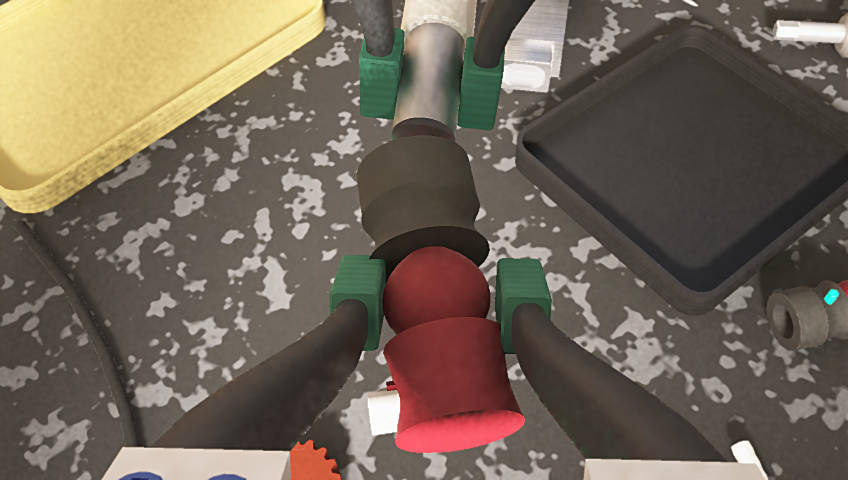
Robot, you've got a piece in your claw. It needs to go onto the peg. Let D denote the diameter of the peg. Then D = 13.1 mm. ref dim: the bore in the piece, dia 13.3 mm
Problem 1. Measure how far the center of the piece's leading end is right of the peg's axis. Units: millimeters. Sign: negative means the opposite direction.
-1.2
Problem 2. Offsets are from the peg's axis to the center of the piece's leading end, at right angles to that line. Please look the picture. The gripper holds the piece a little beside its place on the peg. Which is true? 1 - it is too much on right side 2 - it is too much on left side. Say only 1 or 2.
2
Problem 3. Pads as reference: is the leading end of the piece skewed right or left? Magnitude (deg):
10° left
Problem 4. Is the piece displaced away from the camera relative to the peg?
Yes
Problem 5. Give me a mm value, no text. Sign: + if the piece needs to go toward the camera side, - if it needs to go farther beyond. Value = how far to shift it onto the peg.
1.3
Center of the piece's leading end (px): (412, 169)
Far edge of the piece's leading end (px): (409, 201)
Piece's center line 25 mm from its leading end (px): (432, 280)
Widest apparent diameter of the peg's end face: 64 px
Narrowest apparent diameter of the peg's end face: 40 px
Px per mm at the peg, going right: 4.9
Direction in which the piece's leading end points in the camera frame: [-0.16, -0.85, 0.50]
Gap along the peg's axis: 7.2 mm
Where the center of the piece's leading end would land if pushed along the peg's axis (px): (416, 141)
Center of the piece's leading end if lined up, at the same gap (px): (419, 167)
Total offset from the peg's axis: 1.8 mm
